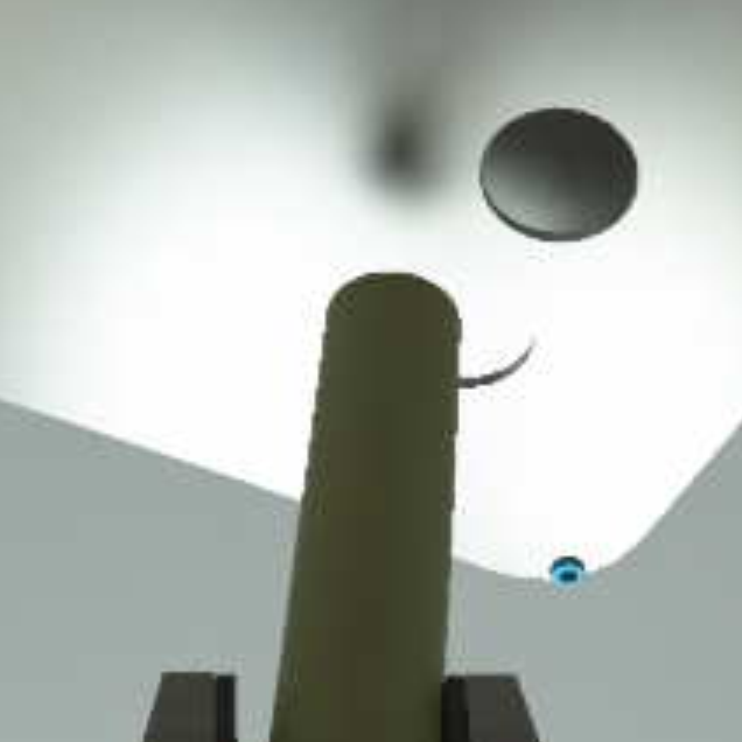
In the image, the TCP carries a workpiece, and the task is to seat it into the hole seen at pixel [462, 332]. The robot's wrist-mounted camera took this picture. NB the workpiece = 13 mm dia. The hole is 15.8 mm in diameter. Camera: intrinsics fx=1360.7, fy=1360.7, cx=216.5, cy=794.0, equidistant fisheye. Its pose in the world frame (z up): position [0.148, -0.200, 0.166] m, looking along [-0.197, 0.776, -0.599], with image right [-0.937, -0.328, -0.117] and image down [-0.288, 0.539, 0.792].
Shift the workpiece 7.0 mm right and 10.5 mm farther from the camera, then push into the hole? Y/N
No. Tilt the workpiece's tail end 7 degrees closer to the camera, pivoting on its tip. Then make that move, and slide it straight in.

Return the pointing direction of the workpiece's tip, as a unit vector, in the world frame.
[0.04, -0.18, -0.98]

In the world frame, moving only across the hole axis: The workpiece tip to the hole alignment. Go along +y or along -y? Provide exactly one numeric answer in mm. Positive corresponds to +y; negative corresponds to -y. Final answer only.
7.0

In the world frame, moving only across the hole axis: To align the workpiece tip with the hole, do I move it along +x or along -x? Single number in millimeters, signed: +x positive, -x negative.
-10.6

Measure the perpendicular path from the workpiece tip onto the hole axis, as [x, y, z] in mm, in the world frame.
[-10.6, 7.0, -0.5]

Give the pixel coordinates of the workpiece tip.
[393, 321]

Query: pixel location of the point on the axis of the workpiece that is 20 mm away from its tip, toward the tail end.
[380, 479]

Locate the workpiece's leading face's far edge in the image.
[392, 368]

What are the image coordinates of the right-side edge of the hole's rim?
[536, 337]

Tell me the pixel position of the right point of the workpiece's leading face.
[461, 325]

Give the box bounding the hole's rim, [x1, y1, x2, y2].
[389, 272, 535, 388]

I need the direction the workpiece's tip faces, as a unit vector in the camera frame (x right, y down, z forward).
[0.14, -0.89, 0.44]

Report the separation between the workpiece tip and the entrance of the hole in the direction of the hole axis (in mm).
13.1

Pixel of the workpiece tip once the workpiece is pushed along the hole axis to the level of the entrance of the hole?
[399, 246]

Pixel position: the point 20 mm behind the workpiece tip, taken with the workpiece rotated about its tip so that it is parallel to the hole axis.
[381, 460]

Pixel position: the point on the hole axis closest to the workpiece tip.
[461, 409]
